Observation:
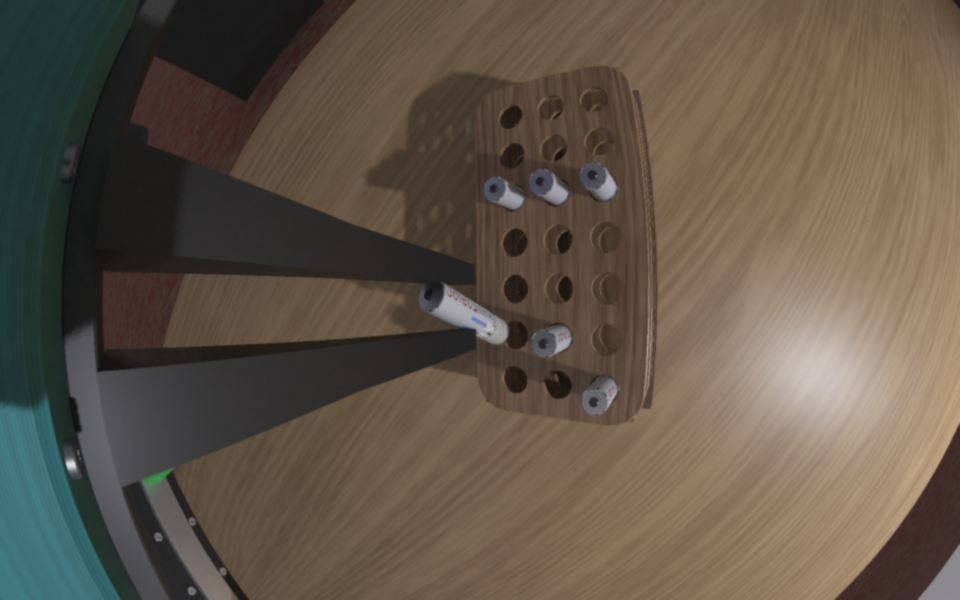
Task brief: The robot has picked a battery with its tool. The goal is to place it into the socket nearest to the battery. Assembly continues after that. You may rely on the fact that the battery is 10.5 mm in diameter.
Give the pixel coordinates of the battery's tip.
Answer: [497, 332]

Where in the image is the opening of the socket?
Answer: [514, 335]

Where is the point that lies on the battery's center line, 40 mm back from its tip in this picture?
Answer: [438, 299]

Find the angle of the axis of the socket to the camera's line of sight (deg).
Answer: 27°

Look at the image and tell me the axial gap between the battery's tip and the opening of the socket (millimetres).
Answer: 13.1 mm

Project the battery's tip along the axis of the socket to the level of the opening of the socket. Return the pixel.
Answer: [512, 328]

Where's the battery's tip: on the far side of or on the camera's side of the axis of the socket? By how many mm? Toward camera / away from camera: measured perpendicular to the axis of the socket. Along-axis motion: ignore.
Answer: Far side, 0.4 mm

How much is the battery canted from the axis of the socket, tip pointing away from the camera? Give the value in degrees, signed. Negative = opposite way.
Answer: +6

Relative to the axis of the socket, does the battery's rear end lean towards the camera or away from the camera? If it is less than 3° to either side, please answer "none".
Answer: Towards

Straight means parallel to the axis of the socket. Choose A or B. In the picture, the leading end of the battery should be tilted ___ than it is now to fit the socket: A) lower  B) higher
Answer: B

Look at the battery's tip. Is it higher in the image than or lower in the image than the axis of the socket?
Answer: Higher

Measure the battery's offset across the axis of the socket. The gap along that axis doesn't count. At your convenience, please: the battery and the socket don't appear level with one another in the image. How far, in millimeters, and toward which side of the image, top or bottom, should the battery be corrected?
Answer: Toward the bottom, 3.1 mm

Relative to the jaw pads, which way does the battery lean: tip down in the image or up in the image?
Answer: Down

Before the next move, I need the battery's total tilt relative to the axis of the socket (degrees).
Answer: 21°
